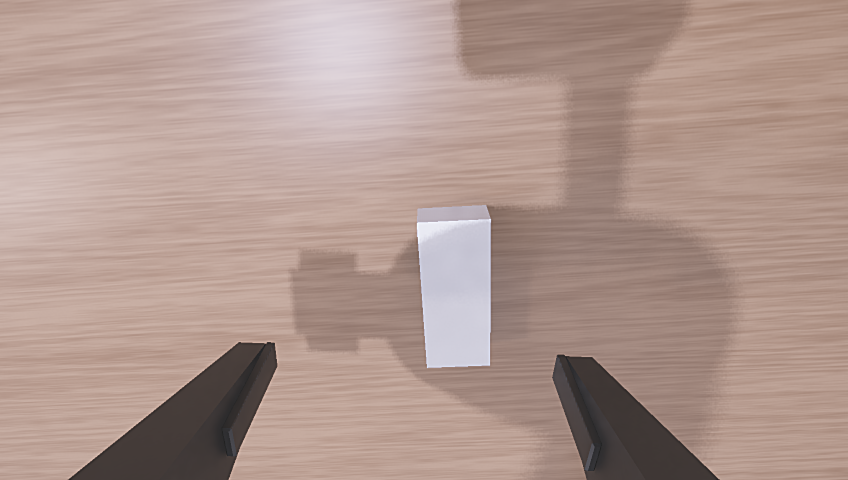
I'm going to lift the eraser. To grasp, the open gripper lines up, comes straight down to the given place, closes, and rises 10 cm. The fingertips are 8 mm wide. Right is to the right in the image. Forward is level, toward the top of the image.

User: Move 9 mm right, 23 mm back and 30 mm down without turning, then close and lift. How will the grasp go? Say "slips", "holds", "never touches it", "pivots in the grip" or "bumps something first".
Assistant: holds

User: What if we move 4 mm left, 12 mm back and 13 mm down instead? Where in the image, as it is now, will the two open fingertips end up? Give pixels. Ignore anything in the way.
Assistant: (283, 355) and (525, 365)

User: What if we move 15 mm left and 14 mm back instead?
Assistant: (229, 394) and (492, 405)
